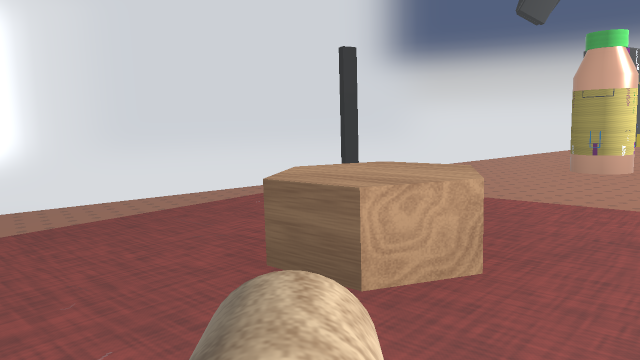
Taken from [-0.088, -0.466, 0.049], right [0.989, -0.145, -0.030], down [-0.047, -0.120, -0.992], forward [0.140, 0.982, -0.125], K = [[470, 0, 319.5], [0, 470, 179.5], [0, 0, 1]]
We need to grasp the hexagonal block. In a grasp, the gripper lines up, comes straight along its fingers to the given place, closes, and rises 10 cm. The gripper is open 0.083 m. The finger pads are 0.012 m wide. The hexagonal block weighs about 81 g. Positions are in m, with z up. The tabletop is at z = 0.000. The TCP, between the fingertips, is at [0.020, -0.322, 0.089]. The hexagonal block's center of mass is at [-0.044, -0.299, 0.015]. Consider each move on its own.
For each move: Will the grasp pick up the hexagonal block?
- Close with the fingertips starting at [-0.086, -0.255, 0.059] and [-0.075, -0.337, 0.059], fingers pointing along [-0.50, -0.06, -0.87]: No
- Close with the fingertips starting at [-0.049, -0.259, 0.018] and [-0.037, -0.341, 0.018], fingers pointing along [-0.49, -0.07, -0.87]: Yes
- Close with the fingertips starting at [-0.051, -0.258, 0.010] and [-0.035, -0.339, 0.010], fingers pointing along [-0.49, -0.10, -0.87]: Yes
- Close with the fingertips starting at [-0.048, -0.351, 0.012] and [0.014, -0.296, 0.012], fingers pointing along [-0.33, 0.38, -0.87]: No
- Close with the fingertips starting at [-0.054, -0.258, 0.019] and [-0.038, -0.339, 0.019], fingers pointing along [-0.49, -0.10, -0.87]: Yes
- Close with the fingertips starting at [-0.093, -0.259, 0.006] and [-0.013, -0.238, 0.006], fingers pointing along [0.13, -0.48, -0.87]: No
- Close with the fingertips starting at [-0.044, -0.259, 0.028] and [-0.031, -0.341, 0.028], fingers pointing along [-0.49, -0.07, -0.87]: Yes
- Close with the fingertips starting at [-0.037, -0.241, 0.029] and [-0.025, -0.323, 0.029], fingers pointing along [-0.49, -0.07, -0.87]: No
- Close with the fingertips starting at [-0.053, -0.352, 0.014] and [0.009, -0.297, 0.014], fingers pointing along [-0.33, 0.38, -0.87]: No
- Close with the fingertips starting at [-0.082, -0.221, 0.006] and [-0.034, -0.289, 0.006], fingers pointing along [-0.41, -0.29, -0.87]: No
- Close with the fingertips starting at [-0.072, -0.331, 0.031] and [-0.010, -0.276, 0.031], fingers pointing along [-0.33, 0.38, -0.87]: Yes
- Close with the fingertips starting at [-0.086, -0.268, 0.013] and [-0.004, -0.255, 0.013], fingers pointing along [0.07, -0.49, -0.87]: No
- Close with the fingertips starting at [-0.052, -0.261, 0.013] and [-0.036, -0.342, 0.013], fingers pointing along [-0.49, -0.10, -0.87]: Yes
